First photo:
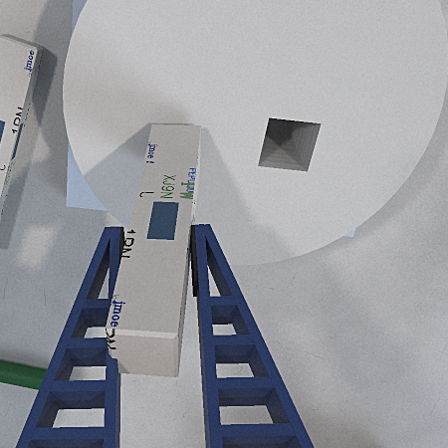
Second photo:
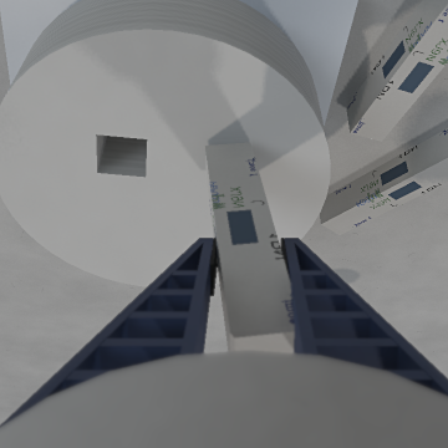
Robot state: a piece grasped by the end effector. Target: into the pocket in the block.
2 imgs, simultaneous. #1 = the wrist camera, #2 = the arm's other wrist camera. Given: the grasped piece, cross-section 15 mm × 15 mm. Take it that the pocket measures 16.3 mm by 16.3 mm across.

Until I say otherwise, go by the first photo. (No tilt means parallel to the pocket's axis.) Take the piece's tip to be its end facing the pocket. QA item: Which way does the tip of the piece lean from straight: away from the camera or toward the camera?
The tip leans 8° toward the camera.

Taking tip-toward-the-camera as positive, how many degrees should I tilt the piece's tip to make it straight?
-8 degrees

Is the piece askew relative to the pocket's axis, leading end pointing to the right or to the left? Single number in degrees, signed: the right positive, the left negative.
8

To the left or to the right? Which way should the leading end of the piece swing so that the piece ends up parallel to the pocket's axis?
left

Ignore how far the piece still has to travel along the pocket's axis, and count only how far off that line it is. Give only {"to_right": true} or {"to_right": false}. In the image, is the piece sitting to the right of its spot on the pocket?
{"to_right": false}

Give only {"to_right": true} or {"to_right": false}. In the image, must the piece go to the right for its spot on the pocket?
{"to_right": true}

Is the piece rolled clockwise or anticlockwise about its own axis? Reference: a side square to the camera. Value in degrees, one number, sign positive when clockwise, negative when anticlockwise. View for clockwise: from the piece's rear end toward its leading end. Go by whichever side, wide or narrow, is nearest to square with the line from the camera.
-8

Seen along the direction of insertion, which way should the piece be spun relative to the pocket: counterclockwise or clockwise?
It should be spun clockwise.

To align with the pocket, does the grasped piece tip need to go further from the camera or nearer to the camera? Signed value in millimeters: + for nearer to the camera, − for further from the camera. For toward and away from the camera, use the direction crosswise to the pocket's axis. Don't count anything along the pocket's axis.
-11.2

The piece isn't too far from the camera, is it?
No, it isn't.

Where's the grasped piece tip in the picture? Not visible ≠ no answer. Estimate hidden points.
(176, 144)

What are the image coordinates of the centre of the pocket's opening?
(288, 145)

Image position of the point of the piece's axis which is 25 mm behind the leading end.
(169, 192)

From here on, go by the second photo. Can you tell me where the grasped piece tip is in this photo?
(228, 162)

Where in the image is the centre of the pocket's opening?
(121, 156)

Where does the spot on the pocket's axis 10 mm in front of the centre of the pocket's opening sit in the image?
(117, 176)

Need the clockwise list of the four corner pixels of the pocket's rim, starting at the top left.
(96, 134), (147, 139), (145, 177), (97, 172)

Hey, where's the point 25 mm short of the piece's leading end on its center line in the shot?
(236, 204)

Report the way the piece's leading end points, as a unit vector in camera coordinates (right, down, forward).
[-0.13, -0.49, 0.86]

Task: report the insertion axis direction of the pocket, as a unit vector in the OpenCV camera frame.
[-0.03, -0.63, 0.77]

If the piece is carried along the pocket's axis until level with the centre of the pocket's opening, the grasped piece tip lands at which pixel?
(228, 159)

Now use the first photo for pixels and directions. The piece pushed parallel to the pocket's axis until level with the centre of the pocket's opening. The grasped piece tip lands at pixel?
(176, 142)
